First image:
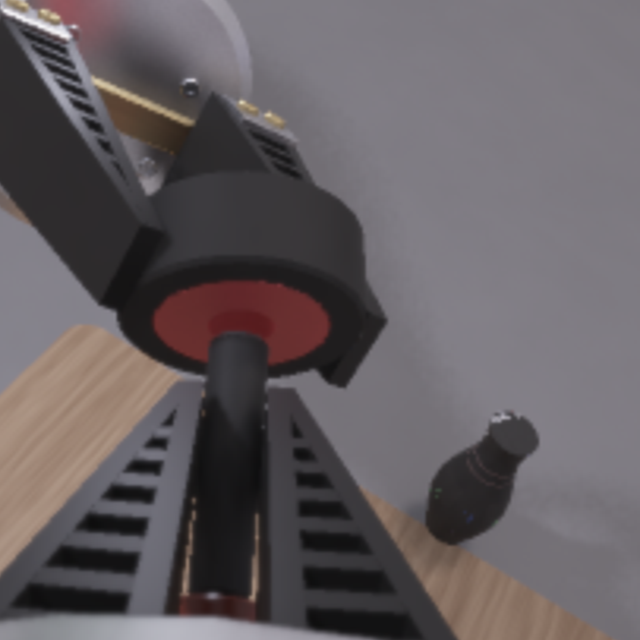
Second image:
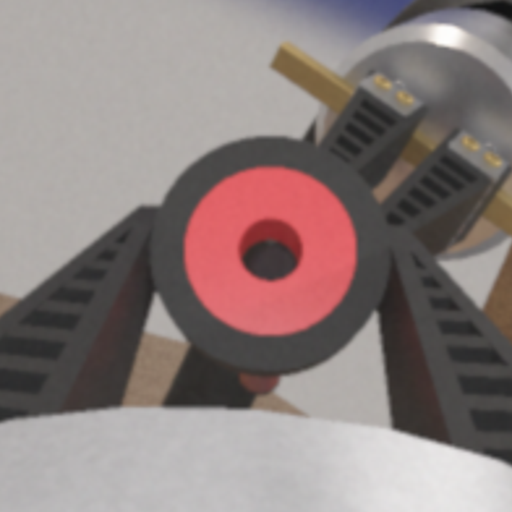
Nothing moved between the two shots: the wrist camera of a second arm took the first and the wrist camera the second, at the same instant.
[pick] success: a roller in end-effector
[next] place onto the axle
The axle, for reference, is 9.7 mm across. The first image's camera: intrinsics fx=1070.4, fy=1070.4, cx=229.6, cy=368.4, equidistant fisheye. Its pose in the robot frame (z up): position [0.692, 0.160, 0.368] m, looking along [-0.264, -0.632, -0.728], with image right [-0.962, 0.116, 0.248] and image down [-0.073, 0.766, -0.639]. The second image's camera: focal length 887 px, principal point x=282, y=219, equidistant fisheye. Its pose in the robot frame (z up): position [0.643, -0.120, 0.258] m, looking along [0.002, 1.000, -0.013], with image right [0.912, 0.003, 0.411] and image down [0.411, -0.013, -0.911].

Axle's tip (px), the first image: x=239, y=340
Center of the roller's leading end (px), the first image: x=241, y=326
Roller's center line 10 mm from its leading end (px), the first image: x=242, y=274
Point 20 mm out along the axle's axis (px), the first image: x=248, y=230
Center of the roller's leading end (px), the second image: x=269, y=268
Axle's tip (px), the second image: x=274, y=266
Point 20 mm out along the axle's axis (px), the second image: x=279, y=231
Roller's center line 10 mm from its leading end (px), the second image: x=270, y=257
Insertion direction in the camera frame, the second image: [-0.05, 0.35, 0.94]
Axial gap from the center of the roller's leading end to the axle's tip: 3.0 mm
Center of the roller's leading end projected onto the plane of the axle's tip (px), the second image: x=268, y=273
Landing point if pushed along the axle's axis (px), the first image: x=240, y=344
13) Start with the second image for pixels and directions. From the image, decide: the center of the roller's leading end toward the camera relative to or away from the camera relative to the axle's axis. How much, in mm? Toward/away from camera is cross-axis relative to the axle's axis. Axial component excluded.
Toward, 1.4 mm
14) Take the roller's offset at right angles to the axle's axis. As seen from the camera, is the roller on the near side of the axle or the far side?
near
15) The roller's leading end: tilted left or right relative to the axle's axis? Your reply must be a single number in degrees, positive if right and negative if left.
0.3
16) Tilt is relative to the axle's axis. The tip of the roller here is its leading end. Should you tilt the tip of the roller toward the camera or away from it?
toward
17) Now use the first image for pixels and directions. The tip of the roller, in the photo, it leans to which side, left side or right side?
right
